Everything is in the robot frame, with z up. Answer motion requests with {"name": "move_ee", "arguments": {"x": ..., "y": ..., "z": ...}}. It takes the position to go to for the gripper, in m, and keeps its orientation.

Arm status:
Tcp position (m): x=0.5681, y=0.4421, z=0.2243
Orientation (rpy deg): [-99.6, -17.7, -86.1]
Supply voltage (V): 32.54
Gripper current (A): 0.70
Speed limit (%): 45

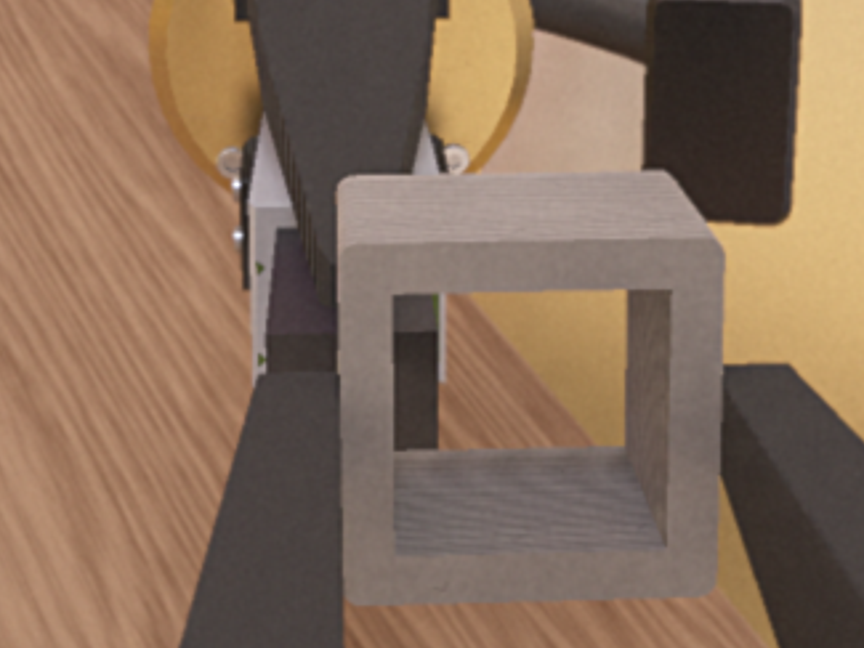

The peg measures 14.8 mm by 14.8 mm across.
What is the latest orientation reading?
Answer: [-99.6, -17.7, -86.1]

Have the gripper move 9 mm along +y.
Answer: {"name": "move_ee", "arguments": {"x": 0.5681, "y": 0.4511, "z": 0.2243}}
